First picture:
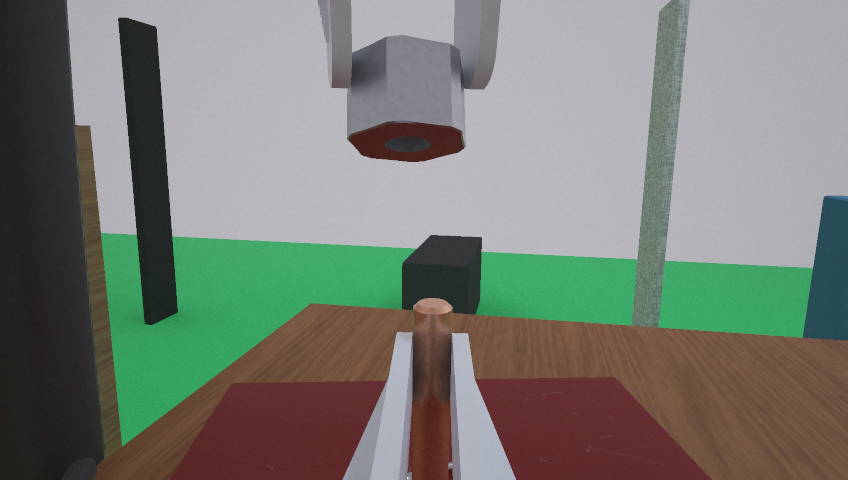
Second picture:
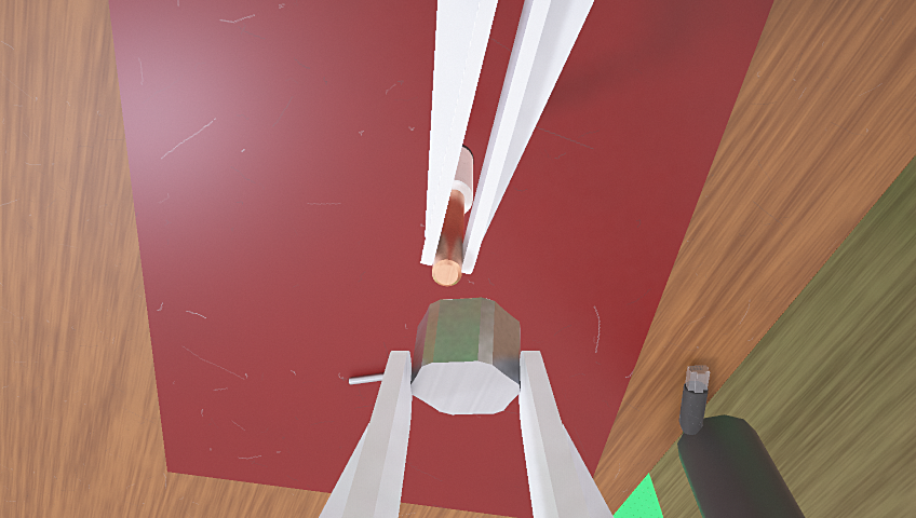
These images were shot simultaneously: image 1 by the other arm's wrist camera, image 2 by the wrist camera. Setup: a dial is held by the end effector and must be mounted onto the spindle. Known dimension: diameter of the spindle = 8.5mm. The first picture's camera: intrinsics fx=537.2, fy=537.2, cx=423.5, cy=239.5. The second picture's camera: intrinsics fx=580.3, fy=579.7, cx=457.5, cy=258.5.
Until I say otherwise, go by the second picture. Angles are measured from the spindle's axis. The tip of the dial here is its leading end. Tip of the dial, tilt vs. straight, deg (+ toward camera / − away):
22°
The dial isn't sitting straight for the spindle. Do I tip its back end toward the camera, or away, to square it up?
Toward
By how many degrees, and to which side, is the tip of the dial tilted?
2° to the right
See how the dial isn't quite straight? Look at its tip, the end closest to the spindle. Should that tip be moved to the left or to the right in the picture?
Left
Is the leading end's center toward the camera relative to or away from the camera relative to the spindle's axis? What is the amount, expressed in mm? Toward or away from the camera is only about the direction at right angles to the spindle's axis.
Toward, 5.0 mm
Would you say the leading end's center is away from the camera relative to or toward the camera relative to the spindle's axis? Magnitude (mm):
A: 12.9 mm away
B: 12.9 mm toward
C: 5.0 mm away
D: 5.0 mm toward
D
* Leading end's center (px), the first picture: (408, 144)
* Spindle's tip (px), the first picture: (432, 302)
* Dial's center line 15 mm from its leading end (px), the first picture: (407, 70)
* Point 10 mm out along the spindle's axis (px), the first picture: (433, 257)
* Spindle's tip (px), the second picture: (446, 274)
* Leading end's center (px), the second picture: (468, 326)
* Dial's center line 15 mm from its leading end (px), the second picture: (464, 385)
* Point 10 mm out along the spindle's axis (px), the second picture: (445, 292)
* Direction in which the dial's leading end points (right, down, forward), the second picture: [0.07, -0.74, 0.67]
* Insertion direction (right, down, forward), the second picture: [0.02, -0.44, 0.90]
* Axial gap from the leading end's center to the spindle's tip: 33.8 mm
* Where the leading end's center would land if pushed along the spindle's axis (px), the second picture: (469, 260)
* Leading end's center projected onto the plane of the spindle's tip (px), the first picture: (407, 312)
